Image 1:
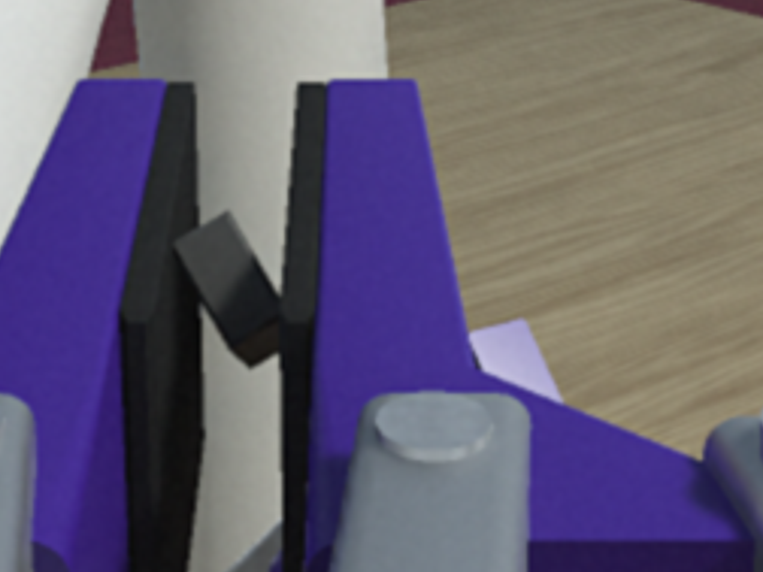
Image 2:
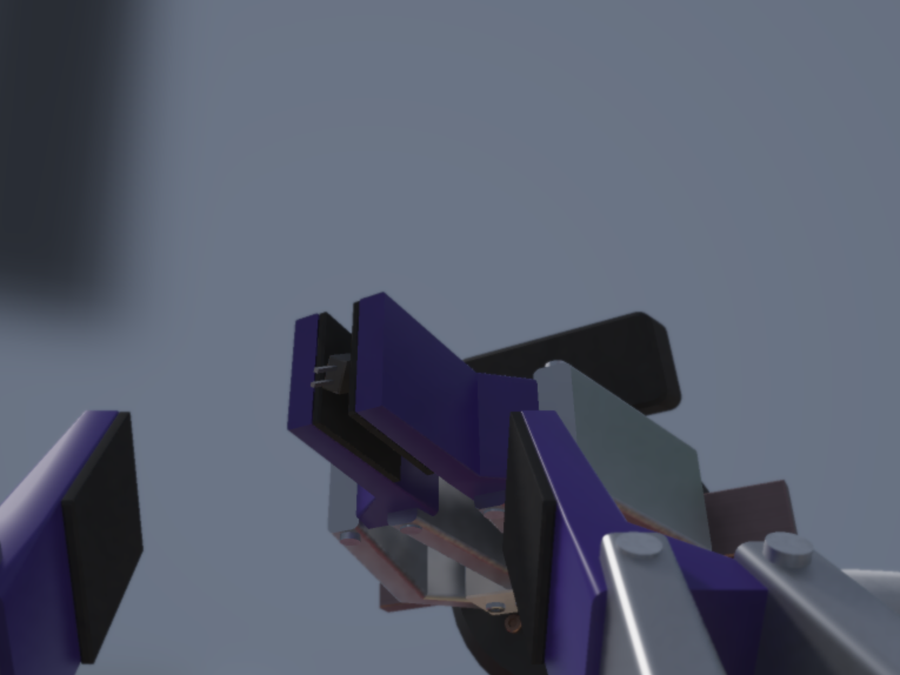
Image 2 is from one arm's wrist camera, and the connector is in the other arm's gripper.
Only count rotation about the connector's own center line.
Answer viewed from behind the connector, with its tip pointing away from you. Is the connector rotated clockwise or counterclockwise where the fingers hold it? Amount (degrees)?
counterclockwise, 31°
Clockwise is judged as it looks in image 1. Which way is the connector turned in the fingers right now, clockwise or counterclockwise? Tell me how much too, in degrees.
counterclockwise, 31°
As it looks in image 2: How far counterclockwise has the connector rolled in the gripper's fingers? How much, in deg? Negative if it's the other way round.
-31
